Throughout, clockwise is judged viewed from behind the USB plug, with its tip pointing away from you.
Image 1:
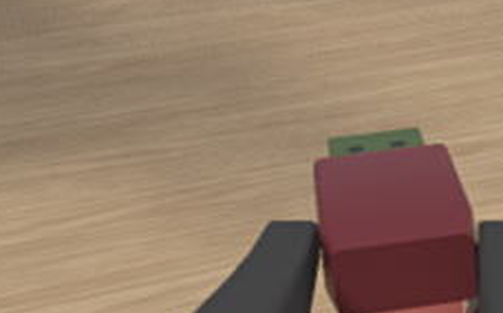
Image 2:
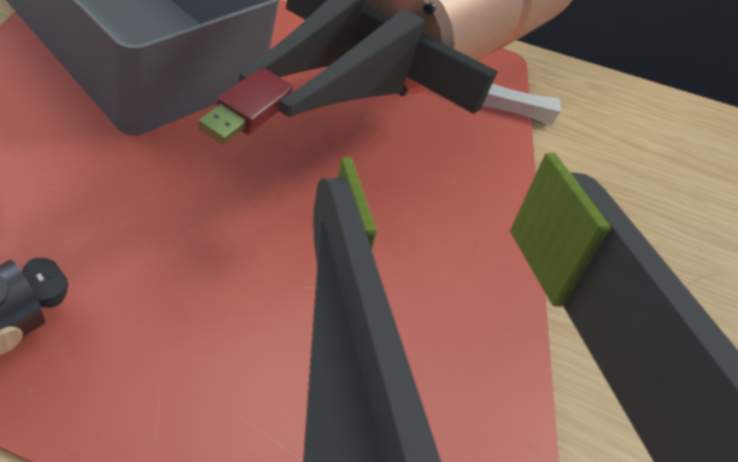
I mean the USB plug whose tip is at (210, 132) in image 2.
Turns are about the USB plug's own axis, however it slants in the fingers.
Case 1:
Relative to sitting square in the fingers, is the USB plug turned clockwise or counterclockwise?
counterclockwise
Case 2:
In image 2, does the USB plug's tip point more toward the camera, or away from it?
toward
